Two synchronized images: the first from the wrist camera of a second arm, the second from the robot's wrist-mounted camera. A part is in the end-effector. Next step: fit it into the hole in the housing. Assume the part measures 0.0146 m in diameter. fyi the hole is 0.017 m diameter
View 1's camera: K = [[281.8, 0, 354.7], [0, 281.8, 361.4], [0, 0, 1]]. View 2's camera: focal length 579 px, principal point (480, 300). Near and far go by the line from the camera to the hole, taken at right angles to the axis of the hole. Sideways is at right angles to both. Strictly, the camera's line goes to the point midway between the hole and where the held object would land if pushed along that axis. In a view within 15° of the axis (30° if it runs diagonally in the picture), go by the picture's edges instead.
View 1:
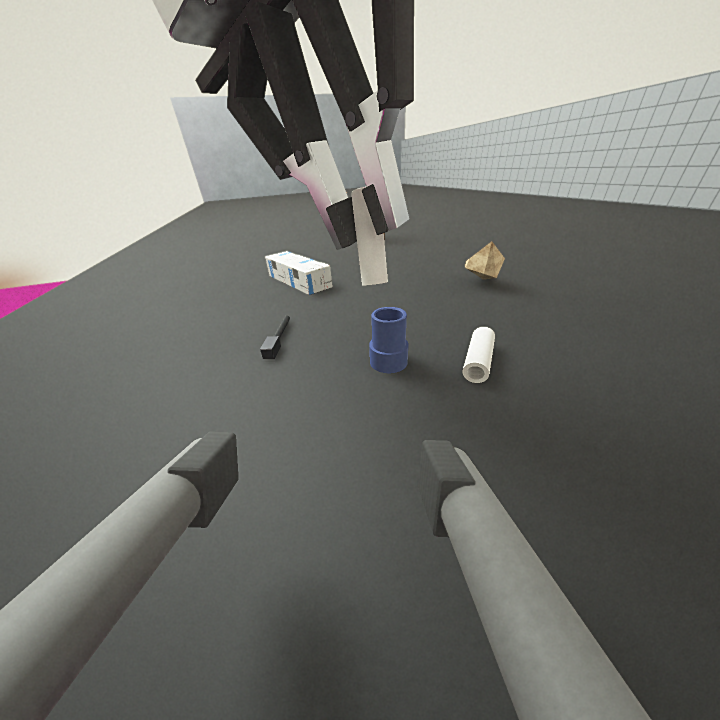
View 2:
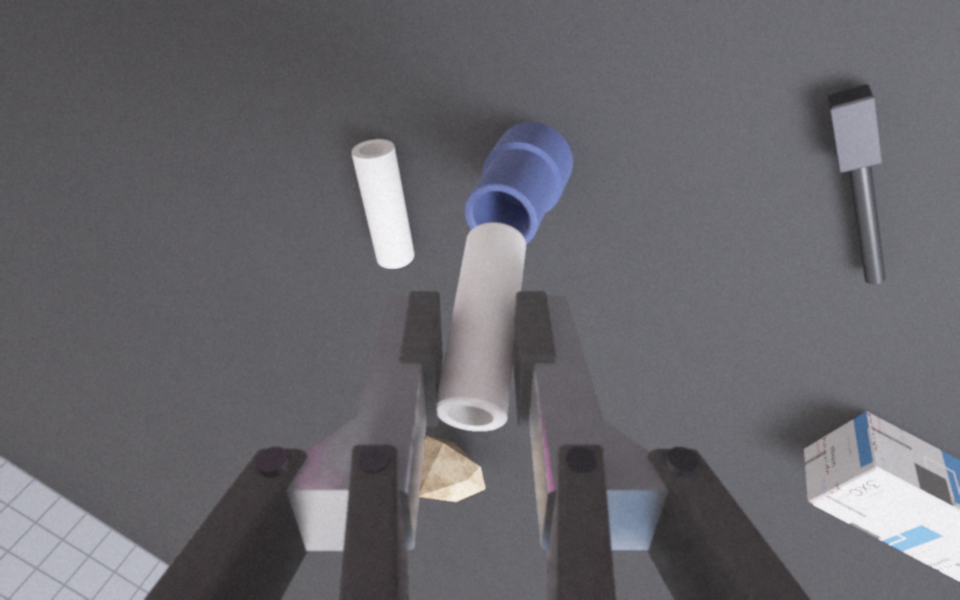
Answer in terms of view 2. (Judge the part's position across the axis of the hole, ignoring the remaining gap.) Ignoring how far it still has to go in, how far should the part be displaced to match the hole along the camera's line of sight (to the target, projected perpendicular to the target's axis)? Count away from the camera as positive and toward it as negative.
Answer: +8.7 mm
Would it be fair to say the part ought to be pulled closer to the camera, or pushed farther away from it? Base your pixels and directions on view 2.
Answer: pushed
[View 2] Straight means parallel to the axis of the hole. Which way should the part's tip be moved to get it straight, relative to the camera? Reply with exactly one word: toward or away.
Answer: away
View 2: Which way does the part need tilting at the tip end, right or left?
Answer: Right
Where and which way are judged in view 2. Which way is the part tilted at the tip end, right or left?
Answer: Left
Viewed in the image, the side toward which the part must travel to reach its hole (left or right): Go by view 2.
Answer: Left
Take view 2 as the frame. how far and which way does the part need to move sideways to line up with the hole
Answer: 2.4 mm left
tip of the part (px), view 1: (374, 283)
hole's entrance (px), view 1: (389, 313)
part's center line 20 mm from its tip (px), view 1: (371, 245)
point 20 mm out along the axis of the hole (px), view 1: (389, 281)
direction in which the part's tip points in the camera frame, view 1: [0.13, 0.94, 0.32]
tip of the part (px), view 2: (496, 243)
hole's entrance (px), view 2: (500, 218)
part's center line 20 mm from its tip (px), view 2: (486, 309)
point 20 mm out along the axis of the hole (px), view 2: (476, 259)
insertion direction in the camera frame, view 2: [0.33, -0.63, 0.70]
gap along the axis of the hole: 20.8 mm
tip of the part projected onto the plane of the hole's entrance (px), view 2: (520, 200)
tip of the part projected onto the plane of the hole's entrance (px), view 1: (375, 317)
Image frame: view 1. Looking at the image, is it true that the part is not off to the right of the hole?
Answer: Yes
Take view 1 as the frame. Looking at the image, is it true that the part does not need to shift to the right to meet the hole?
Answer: No
